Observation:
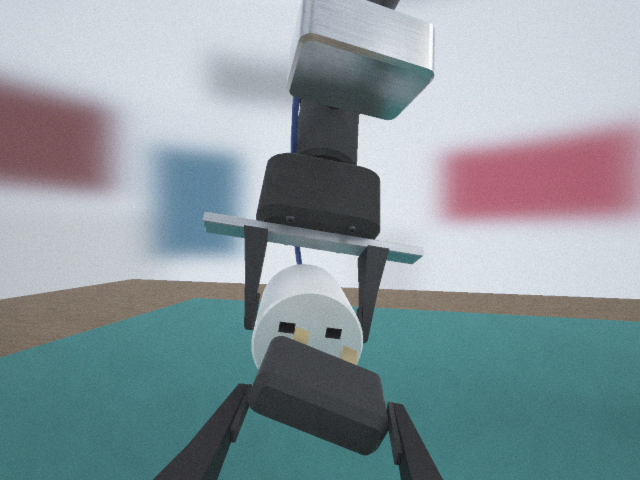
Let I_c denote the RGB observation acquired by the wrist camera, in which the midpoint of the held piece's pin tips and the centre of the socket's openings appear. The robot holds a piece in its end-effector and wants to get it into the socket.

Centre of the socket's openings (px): (310, 330)
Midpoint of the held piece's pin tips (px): (325, 341)
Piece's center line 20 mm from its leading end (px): (321, 372)
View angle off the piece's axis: 33 degrees
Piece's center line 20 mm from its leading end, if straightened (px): (331, 367)
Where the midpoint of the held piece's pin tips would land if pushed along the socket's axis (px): (322, 332)
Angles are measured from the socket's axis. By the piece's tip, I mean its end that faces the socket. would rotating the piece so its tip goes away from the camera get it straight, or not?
yes
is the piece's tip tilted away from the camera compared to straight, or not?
no
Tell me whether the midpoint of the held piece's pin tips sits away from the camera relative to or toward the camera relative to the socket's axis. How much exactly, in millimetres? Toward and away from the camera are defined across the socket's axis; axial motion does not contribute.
Away, 2.1 mm
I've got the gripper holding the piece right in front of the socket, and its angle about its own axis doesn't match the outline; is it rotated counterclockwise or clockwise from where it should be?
It's rotated 12° clockwise from where it should be.
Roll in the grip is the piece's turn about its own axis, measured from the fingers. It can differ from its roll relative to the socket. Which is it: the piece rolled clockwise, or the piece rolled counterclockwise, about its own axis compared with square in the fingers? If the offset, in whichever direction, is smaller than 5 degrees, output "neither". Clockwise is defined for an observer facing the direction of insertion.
Clockwise
